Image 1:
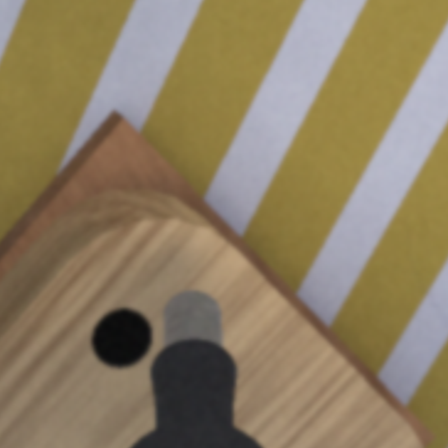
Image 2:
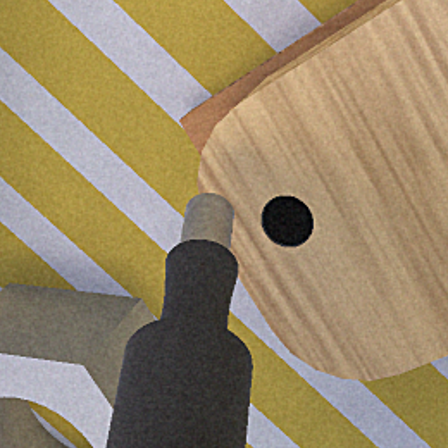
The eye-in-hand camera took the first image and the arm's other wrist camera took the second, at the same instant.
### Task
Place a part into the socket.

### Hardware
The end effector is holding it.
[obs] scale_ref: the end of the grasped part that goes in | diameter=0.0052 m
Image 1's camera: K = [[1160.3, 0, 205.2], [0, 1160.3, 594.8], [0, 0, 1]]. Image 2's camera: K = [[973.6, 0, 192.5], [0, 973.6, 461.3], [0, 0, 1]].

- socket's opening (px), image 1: (122, 338)
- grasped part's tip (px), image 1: (192, 313)
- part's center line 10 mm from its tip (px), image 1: (193, 385)
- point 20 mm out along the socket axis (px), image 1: (178, 423)
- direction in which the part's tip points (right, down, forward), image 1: [-0.02, -0.77, 0.64]
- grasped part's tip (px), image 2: (209, 211)
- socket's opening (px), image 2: (287, 221)
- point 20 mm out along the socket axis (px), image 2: (232, 298)
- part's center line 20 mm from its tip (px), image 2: (189, 353)
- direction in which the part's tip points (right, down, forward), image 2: [0.10, -0.81, 0.57]
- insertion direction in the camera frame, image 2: [0.35, -0.57, 0.75]
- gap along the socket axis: 11 mm
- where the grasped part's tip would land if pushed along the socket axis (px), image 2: (242, 174)
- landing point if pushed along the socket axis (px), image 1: (159, 273)

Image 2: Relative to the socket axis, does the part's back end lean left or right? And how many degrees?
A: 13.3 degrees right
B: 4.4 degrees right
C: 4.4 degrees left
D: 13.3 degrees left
A

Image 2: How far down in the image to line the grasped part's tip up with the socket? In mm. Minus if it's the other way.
5

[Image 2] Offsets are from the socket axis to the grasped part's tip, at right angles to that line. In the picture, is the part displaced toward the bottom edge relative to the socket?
No

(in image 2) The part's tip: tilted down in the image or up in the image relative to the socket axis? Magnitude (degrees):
17.5 degrees up

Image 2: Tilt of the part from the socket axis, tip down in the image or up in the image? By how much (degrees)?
17.5 degrees up

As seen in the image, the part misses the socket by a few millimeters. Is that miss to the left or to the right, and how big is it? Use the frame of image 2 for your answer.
To the left, 6 mm

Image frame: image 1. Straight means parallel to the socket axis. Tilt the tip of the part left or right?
Left

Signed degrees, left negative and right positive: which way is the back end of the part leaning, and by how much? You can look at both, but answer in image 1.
-15.4°
